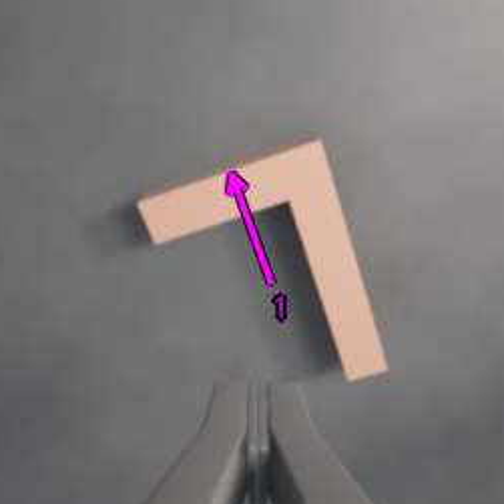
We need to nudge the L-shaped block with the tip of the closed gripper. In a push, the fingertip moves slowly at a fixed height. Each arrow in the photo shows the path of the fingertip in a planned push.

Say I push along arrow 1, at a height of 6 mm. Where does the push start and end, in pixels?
From (271, 282) to (232, 175)

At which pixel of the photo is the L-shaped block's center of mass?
(293, 241)

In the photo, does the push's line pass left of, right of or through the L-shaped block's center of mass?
Left of it

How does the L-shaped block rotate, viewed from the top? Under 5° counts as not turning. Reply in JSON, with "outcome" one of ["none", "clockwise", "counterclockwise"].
{"outcome": "clockwise"}
